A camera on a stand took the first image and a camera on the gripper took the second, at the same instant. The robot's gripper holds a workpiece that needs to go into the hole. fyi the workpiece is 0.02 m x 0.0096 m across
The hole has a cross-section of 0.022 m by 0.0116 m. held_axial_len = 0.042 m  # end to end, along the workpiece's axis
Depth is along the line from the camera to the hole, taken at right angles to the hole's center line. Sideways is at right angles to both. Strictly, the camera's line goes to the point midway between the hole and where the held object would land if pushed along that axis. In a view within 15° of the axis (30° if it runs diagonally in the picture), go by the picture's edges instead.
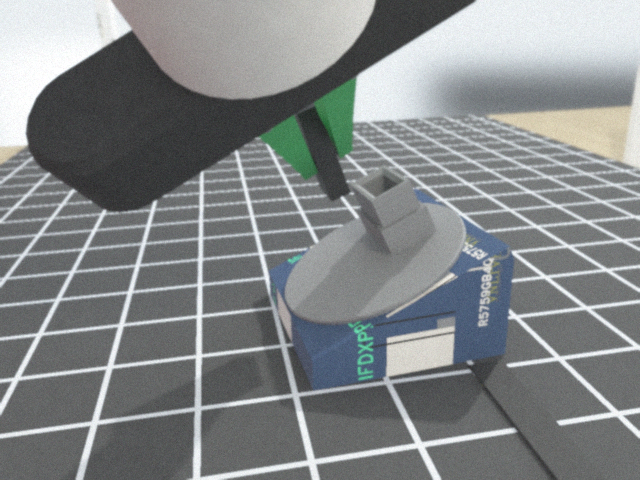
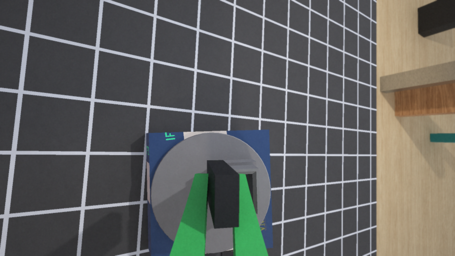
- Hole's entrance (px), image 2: [244, 193]
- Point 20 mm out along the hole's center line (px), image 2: [251, 205]
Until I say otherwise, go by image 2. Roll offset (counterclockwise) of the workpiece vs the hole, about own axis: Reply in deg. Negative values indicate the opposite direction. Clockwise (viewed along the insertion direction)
-2
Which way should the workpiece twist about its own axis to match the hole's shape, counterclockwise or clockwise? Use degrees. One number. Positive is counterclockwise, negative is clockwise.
2
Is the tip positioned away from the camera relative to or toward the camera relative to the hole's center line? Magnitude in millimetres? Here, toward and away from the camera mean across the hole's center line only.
17 mm toward
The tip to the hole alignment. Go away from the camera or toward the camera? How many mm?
17 mm away
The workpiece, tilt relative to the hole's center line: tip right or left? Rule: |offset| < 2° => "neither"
Left
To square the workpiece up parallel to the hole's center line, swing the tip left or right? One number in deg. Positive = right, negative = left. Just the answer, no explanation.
4
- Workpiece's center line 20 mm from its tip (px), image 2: [219, 186]
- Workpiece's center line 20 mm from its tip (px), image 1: [320, 151]
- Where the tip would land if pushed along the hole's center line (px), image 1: [337, 194]
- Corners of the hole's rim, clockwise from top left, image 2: [234, 175], [253, 174], [254, 211], [235, 212]
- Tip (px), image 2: [214, 177]
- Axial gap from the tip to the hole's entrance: 2 mm
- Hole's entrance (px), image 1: [378, 182]
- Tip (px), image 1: [335, 191]
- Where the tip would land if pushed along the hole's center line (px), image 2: [214, 176]
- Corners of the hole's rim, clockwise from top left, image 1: [358, 182], [380, 170], [399, 182], [375, 195]
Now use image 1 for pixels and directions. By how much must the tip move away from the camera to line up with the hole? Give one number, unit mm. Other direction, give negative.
-8
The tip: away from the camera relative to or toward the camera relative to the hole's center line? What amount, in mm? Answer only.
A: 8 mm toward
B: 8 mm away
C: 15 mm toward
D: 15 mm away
B
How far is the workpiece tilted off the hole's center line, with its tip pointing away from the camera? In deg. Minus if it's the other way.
-1
